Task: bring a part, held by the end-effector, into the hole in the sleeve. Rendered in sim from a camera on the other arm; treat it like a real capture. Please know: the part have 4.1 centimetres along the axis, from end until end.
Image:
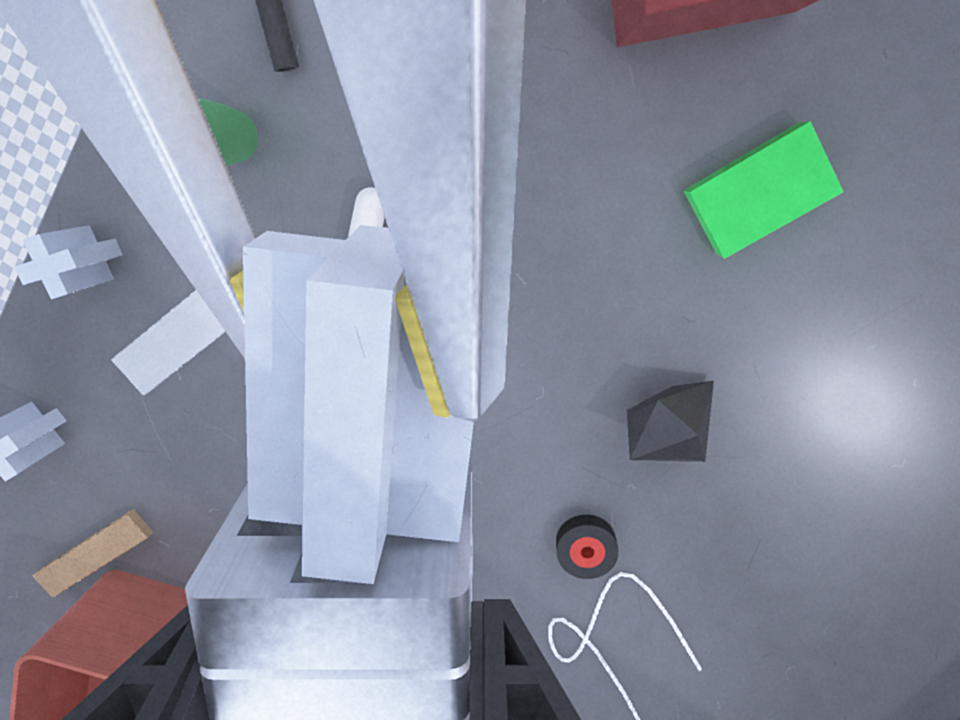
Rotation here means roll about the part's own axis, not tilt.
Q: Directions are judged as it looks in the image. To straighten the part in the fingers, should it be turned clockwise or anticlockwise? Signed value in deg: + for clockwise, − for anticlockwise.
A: +32
